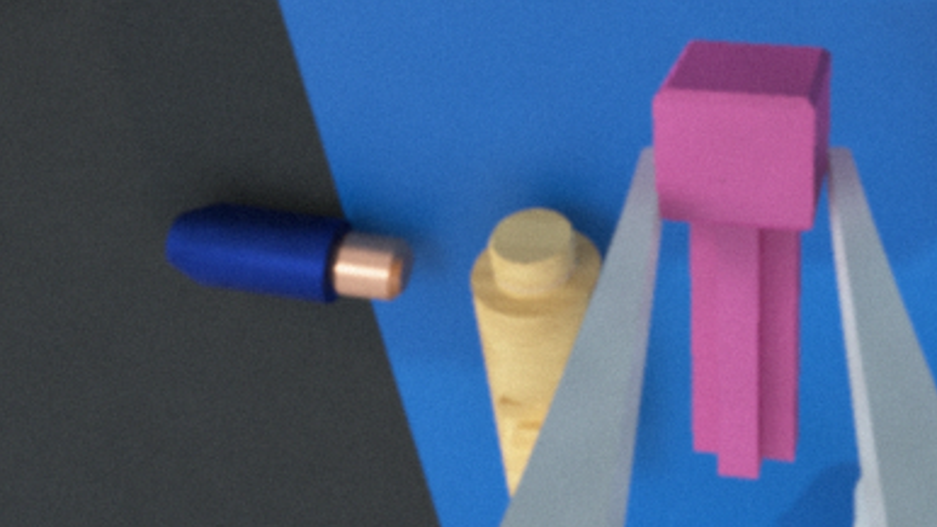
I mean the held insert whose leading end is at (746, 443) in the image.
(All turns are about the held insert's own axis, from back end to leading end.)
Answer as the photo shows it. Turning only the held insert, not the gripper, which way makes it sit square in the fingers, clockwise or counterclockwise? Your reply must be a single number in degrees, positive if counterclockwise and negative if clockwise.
10
